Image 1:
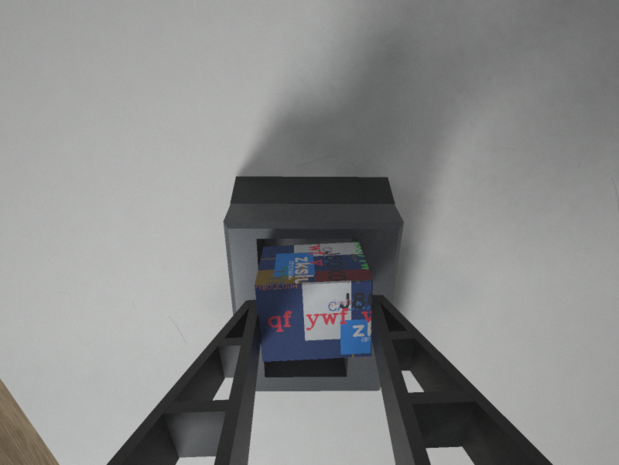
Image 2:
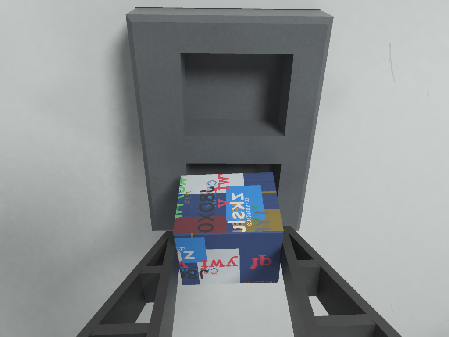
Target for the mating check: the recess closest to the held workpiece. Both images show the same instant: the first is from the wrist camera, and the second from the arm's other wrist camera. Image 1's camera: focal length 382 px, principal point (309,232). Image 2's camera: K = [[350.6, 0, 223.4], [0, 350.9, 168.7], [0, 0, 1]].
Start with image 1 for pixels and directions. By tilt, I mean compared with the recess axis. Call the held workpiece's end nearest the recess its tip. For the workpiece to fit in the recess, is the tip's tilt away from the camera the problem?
Yes

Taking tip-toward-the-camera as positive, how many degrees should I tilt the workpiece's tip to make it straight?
7 degrees

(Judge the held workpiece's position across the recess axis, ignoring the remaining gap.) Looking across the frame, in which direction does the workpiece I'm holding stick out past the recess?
To the right.

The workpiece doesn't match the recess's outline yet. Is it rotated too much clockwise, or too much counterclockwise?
It's rotated too much counterclockwise.

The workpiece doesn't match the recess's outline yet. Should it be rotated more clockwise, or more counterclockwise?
It should be rotated more clockwise.

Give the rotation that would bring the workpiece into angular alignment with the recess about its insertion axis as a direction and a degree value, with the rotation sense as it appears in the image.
clockwise 3 deg
